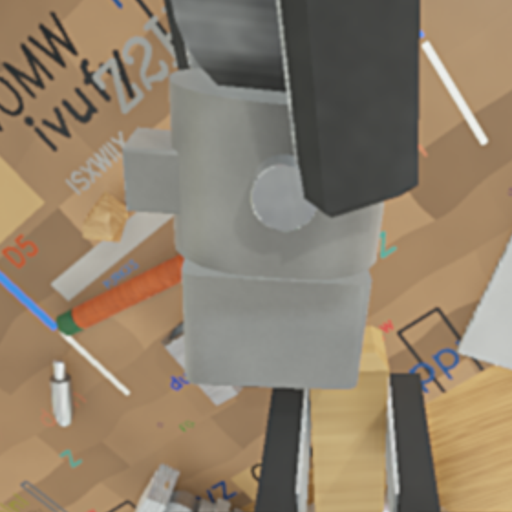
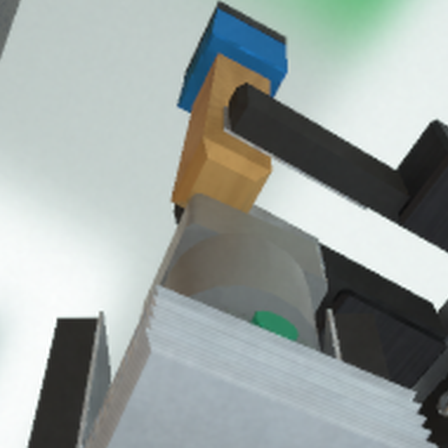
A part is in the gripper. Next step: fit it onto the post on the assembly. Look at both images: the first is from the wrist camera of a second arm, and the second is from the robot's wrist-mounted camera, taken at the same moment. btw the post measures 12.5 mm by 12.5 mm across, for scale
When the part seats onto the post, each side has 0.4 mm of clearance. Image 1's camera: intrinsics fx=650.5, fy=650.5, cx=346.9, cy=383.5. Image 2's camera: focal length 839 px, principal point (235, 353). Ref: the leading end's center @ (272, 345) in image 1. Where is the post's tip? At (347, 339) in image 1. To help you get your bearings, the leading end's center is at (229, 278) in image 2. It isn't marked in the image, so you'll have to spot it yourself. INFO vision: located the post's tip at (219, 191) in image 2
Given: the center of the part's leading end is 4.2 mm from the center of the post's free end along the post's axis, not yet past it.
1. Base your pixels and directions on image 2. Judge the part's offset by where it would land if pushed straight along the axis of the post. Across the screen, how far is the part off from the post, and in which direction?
2.9 mm to the right

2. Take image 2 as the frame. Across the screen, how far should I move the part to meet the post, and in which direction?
2.9 mm to the left

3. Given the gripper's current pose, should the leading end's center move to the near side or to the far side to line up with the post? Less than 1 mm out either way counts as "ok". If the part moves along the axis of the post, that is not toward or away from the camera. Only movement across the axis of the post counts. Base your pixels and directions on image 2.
near side

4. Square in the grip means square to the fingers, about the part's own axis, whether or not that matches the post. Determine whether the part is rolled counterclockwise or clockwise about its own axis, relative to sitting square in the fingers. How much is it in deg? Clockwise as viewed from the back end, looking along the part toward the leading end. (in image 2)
clockwise, 25°

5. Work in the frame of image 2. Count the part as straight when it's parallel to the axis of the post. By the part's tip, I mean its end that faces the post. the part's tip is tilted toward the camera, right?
no

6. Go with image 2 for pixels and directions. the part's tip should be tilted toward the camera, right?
yes

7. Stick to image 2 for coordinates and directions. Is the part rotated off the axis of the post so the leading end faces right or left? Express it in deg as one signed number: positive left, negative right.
1
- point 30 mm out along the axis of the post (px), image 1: (346, 149)
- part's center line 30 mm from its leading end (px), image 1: (283, 133)
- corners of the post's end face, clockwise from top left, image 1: (320, 327), (370, 326), (375, 353), (321, 354)
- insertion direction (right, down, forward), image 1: [0.00, 0.82, 0.57]
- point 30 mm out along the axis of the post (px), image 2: (209, 280)
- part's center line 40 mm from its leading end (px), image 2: (227, 398)
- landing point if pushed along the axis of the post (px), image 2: (230, 266)
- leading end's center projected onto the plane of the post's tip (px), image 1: (274, 368)

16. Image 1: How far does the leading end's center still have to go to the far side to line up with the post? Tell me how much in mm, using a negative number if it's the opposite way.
7.7

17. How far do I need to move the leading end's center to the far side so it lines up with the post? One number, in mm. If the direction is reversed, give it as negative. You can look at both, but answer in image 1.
7.7
